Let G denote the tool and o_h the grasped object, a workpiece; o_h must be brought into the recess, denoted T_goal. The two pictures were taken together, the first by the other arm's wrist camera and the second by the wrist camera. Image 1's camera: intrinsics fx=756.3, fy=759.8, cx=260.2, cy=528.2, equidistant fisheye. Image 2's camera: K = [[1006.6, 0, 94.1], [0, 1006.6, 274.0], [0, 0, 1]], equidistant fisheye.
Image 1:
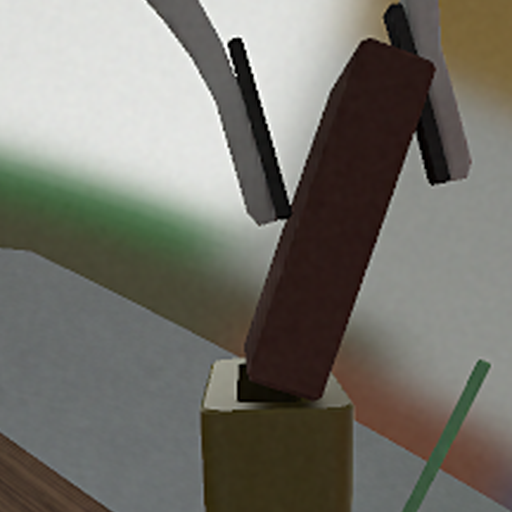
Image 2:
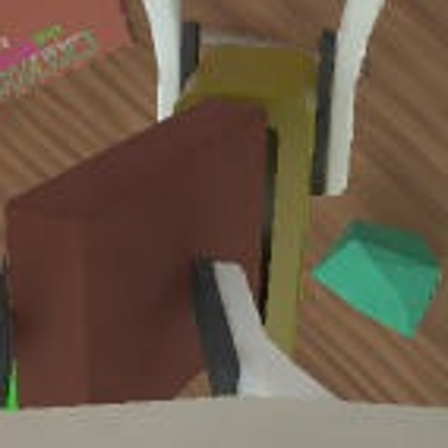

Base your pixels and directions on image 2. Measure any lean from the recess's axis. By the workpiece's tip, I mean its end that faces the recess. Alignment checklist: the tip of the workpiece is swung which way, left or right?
right
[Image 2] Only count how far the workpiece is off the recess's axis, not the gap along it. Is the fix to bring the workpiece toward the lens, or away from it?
Away from the lens, 4.0 mm.
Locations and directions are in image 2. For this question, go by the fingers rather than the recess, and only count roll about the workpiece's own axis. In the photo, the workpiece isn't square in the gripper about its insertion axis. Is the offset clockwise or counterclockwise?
Counterclockwise
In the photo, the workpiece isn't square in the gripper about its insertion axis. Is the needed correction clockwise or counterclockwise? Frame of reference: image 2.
Clockwise
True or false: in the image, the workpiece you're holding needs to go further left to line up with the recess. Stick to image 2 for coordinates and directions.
False
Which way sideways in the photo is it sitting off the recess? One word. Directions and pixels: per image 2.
left
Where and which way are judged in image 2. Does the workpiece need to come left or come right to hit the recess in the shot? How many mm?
Right, 1.2 mm
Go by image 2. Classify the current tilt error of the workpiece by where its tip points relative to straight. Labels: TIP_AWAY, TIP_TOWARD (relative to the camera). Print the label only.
TIP_TOWARD
